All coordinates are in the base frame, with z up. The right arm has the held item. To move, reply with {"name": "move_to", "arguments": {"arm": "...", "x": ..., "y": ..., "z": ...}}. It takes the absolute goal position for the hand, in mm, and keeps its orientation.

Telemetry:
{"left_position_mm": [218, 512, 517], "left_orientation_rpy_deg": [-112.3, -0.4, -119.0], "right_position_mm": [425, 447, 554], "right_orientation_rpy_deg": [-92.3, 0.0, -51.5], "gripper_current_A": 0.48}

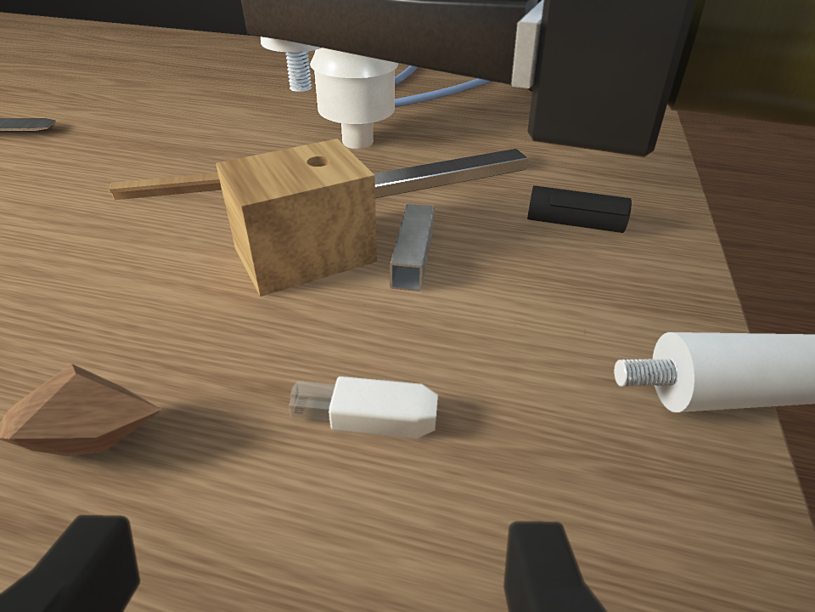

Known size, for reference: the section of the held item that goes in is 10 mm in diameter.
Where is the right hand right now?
[425, 447, 554]
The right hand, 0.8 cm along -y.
{"name": "move_to", "arguments": {"arm": "right", "x": 425, "y": 439, "z": 554}}
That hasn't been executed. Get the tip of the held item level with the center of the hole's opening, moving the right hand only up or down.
{"name": "move_to", "arguments": {"arm": "right", "x": 425, "y": 447, "z": 527}}
